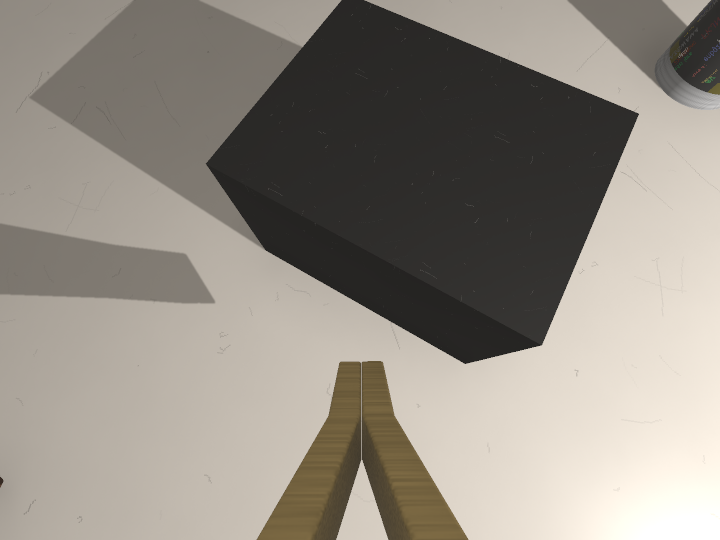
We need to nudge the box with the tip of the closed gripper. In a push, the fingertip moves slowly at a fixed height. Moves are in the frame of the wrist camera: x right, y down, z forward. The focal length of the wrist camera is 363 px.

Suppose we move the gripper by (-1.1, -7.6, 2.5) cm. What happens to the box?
It slides, and turns clockwise by about 20° (seen from above).
